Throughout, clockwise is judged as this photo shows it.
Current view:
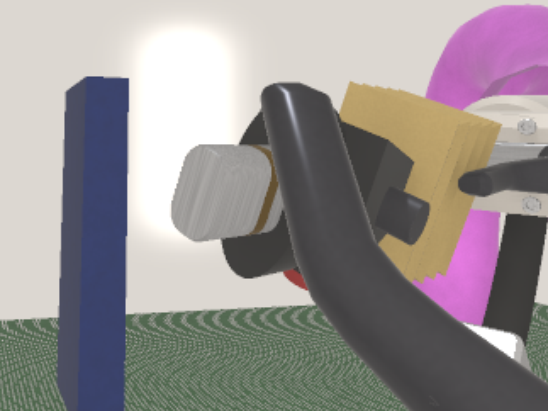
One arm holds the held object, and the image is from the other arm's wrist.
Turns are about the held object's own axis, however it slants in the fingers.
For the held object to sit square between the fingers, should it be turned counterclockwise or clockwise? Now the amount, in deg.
20° counterclockwise
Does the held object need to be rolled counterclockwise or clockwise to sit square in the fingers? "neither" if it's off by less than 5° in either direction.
Counterclockwise
